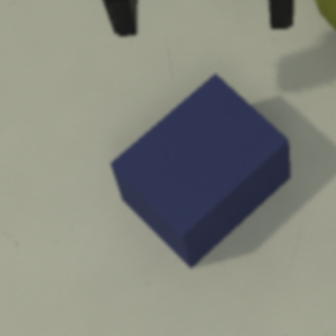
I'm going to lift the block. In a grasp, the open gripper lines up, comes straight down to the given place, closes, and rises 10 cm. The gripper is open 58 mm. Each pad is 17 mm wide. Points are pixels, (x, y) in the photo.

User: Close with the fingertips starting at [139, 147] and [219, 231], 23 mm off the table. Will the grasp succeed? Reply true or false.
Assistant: true
